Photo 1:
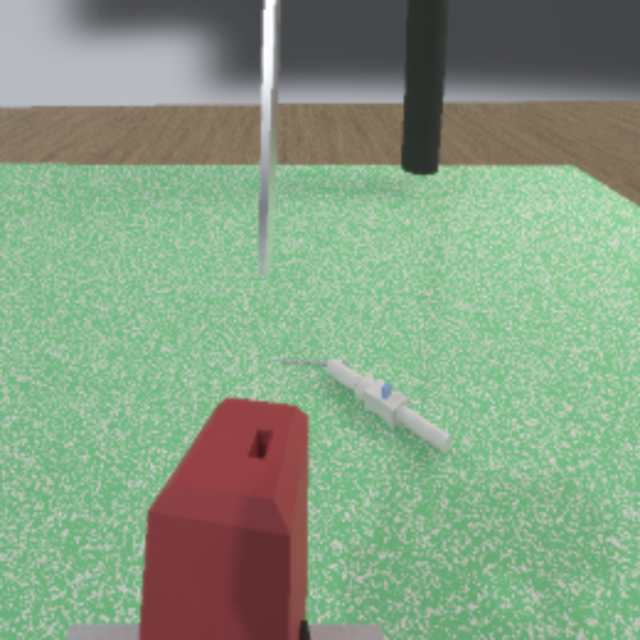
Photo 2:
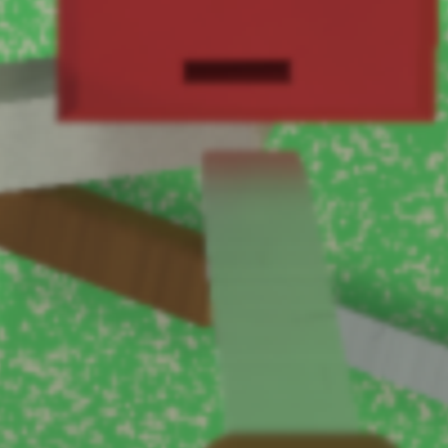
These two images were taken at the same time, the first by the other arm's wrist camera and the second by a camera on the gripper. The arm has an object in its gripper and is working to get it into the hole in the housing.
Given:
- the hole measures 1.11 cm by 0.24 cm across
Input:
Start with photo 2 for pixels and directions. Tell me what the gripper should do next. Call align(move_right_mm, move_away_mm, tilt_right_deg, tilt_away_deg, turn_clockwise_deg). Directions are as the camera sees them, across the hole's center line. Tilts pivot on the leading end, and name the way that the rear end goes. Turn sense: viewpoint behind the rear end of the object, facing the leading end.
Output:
align(0.0, 0.0, 0, 0, 0)
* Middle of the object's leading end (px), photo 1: [265, 272]
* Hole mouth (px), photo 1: [260, 441]
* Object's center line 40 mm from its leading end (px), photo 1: [272, 44]
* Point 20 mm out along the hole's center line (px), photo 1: [264, 306]
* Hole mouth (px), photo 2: [237, 71]
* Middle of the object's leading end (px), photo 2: [249, 153]
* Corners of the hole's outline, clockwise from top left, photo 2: [184, 60], [290, 60], [290, 82], [184, 82]
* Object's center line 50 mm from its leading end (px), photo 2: [281, 362]
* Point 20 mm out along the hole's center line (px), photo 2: [247, 135]
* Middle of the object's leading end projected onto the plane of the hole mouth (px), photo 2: [237, 71]
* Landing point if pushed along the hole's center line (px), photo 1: [260, 441]
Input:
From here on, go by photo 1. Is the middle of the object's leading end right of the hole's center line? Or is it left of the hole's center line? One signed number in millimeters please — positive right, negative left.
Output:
0
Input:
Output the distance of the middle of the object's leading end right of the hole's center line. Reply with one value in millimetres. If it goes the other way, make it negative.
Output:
0
